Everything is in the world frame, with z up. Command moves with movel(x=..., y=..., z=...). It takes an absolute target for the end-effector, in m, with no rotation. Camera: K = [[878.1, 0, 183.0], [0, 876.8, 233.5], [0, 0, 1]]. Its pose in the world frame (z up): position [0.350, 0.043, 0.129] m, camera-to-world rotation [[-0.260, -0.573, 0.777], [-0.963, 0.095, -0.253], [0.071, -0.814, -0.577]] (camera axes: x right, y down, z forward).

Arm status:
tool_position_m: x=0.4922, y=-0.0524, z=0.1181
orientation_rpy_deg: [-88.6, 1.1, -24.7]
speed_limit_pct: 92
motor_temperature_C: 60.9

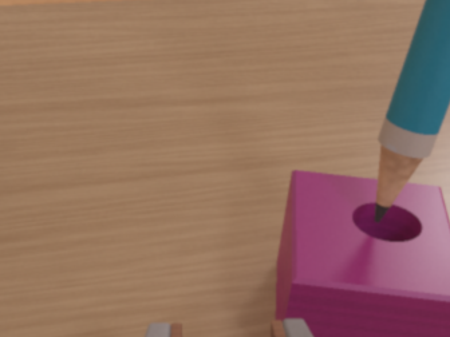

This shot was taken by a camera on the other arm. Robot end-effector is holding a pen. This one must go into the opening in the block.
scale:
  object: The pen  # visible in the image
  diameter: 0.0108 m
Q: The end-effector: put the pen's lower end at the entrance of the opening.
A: movel(x=0.4937, y=-0.0558, z=0.1166)
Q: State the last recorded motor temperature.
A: 60.9 C
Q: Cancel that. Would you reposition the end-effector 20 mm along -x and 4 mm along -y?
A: movel(x=0.4722, y=-0.0564, z=0.1181)
